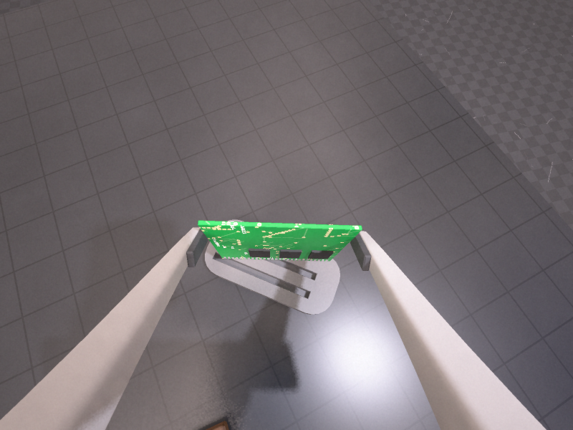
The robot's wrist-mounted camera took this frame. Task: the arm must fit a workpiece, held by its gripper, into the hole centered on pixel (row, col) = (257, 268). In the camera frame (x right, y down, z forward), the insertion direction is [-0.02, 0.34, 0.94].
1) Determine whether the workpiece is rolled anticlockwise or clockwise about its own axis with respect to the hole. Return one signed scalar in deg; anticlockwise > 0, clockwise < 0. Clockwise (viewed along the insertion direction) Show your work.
Across its leading end, its midline runs from (224, 257) to (328, 259)
Matched to the hole, that would run from (229, 238) to (325, 278)
So it's rolled about 21° anticlockwise
=> +21
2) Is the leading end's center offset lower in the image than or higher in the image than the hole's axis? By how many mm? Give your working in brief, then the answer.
Leading end at (276, 258), hole at (268, 257)
Gap along the axis ≈ 14.3 mm
Pushed straight in, it lands at (276, 263)
Its miss has a component of 6.3 px toward the bottom of the picture
Scale that way ≈ 1.74 px/mm
Offset = 6.3 / 1.74 = 3.6 mm
=> lower, 3.6 mm
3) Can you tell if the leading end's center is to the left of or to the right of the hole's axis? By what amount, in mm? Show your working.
Leading end at (276, 258), hole at (268, 257)
Gap along the axis ≈ 14.3 mm
Pushed straight in, it lands at (276, 263)
Its miss has a component of 8.6 px to the right
Scale that way ≈ 1.76 px/mm
Offset = 8.6 / 1.76 = 4.9 mm
=> right, 4.9 mm
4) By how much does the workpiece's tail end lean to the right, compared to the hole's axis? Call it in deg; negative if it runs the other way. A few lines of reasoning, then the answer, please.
Leading end at (276, 258)
50 mm back along its center line: (280, 228)
If it were straight, that would be at (276, 228)
The difference has a component of 4.2 px to the right
At about 2.85 px/mm, that's 4.2 / 2.85 = 1.5 mm
Its tail end leans asin(1.5 / 50) = 2° that way, so its leading end points to the left
=> +2
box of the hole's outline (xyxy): [221, 235, 317, 280]
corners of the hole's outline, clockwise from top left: (224, 235), (317, 273), (314, 280), (221, 241)
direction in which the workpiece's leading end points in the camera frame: [-0.05, 0.34, 0.94]
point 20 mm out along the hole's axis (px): (266, 248)
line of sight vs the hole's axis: 12°
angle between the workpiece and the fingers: 45°
